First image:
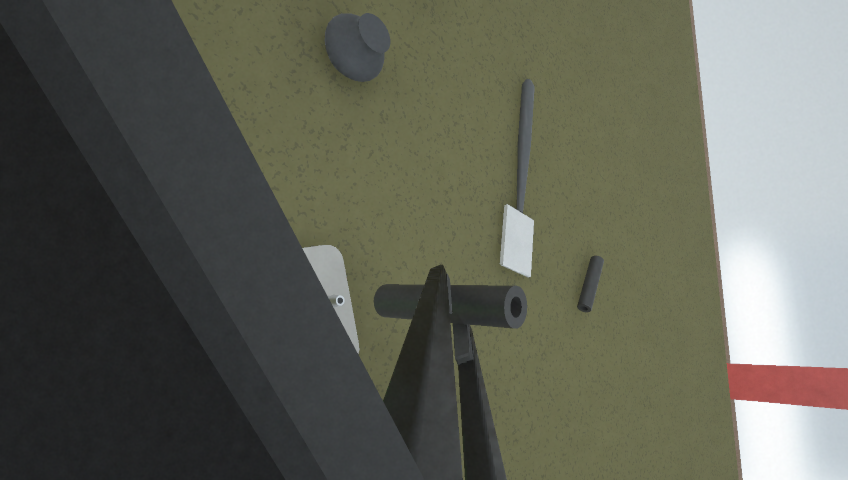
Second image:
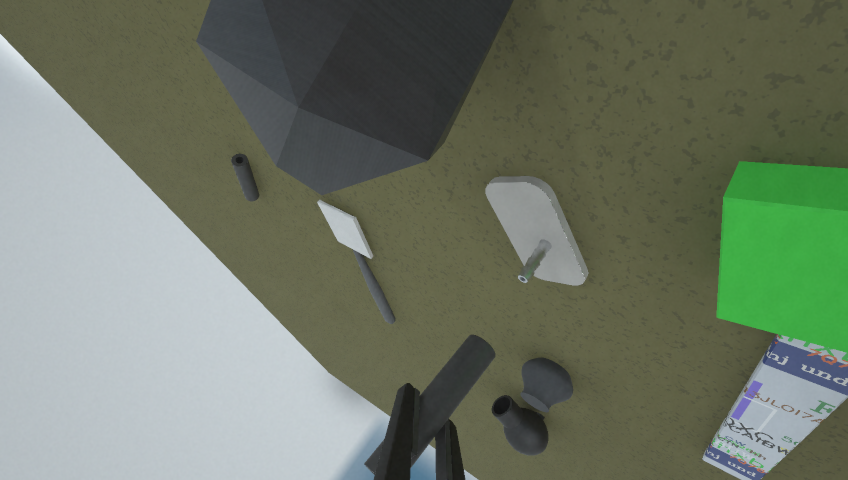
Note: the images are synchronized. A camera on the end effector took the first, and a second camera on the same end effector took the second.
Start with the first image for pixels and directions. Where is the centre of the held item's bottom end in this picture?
[385, 300]

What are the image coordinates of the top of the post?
[340, 300]

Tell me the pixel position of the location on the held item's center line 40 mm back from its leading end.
[488, 305]

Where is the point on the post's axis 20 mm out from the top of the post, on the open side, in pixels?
[373, 297]

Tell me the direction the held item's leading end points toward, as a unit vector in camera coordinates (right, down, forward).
[-0.74, 0.05, 0.67]

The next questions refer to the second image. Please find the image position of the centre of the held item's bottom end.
[482, 345]

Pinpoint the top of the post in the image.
[522, 279]

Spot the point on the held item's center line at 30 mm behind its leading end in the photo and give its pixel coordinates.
[421, 422]

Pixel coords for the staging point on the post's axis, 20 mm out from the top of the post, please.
[493, 323]

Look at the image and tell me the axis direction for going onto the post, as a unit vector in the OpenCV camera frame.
[0.57, -0.70, 0.42]

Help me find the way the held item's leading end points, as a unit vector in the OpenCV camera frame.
[0.63, -0.64, 0.45]

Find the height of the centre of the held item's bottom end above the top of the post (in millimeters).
29.2 mm

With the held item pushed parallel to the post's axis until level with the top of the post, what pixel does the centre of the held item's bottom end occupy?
[526, 278]

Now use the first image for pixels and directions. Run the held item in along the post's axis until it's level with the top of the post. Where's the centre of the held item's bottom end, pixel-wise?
[335, 304]

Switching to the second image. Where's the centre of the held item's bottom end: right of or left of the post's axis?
right

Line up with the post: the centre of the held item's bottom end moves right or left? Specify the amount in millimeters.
left, 1.1 mm

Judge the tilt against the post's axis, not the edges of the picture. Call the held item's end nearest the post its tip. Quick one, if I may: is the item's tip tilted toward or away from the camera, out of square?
Away

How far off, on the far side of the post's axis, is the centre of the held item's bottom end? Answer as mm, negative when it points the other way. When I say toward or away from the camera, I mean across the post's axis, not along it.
-2.3

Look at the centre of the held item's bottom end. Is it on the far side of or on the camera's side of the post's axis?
camera's side

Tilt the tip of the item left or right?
Left
